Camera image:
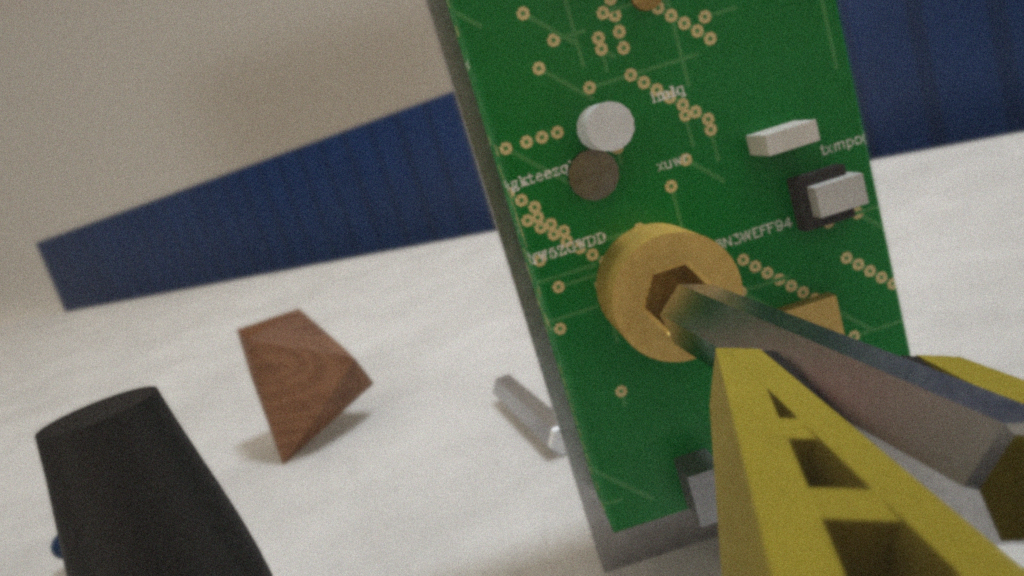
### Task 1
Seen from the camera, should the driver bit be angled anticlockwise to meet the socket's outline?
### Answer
Yes
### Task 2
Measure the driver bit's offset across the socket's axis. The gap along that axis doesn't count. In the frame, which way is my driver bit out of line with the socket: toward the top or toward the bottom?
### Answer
bottom
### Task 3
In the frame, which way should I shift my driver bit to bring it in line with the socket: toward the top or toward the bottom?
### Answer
top
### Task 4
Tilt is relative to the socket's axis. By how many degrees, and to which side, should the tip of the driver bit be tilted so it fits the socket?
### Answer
3.8° to the right
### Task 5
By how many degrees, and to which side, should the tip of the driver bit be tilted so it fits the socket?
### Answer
3.8° to the right
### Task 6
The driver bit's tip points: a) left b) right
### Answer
a
